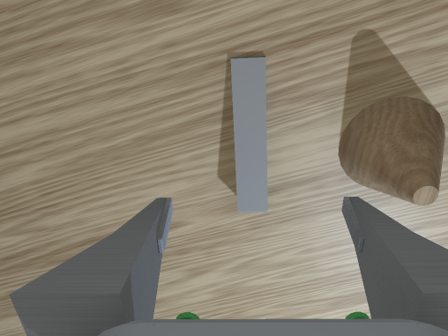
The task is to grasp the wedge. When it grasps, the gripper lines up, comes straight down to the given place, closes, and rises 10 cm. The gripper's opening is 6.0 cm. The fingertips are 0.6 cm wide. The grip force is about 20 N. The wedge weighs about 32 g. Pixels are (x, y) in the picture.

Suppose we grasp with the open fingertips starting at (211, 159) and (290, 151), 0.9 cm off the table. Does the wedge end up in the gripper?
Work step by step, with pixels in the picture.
Way in: clear.
The fingers overlap it by 0.7 cm from their tips.
Width at the pads: 2.3 cm
Once gripped, the pads press on it head-on.
Weight: about 32 g
Center of mass: (250, 155), 0.1 cm horizontally from the middle of where it's gripped
The pads can hold that.
Answer: Yes.
